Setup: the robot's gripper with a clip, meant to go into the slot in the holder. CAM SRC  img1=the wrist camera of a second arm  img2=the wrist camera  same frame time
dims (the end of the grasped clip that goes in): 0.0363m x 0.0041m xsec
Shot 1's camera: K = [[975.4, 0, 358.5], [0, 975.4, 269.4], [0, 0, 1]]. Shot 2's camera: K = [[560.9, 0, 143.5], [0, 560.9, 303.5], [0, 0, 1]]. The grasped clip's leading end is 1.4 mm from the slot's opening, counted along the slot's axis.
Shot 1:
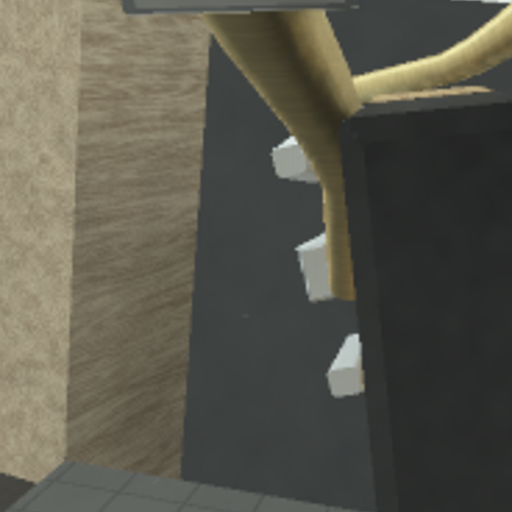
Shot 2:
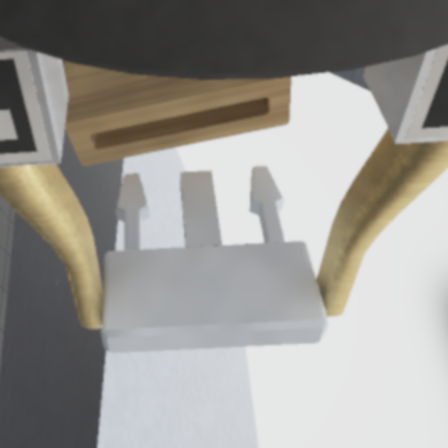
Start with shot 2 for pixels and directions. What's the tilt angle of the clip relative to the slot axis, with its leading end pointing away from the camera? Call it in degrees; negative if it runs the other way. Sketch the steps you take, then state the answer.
Leading end at [195, 176]
30 mm back along its center line: [206, 275]
If it were straight, that would be at [213, 291]
The difference has a component of 14.2 px nearer to the camera
At about 2.34 px/mm, that's 14.2 / 2.34 = 6.1 mm
Its tail end leans asin(6.1 / 30) = 12° that way, so its leading end points further from the camera
=> +12

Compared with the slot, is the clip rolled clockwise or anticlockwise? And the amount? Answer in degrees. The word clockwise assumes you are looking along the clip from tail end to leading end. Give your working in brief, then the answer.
Across its leading end, its midline runs from [124, 180] to [267, 172]
Matched to the slot, that would run from [126, 188] to [267, 163]
So it's rolled about 8° clockwise
=> clockwise, 8 degrees

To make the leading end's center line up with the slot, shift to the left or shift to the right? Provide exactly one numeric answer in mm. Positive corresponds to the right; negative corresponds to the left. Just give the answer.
-1.8

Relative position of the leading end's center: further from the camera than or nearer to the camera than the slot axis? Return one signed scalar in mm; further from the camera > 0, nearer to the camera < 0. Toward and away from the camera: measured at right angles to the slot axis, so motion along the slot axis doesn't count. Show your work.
Shot 2: leading end at [195, 176], slot at [179, 124]
Shot 1: leading end at [316, 273], slot at [442, 275]
Let g be the gap along the axis, d the offset away from shot 2's camera, and s the offset to the right in shot 2
s ≈ 1.8 mm
In shot 2 it looks 11.9 mm out along the axis: 0.72 g + 0.69 d - 0.01 s = 11.9
In shot 1 it looks -15.7 mm across the axis (right is positive): -1.0 d + 0.03 s = -15.7
Solving: g = 1.5 mm, d = 15.8 mm
=> +15.8
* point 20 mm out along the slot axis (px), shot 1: [438, 247]
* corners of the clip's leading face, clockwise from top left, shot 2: [123, 173], [268, 165], [266, 179], [125, 187]
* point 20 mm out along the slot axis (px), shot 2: [190, 202]
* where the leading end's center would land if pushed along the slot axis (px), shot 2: [194, 171]
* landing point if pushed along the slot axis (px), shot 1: [315, 275]
